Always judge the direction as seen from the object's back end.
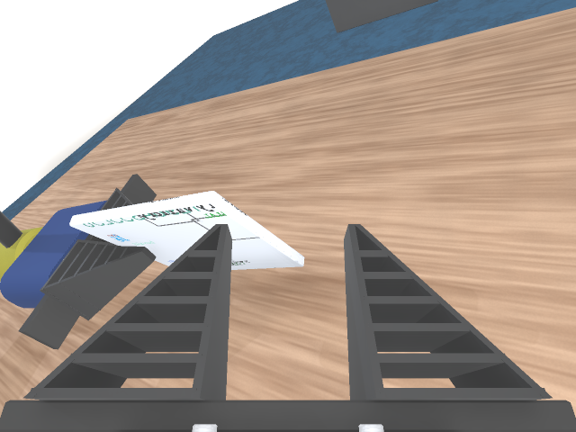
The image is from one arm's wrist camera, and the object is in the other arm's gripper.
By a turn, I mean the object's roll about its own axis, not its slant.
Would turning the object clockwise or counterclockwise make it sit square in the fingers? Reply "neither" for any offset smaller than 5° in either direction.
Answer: counterclockwise
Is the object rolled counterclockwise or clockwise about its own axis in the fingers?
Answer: clockwise
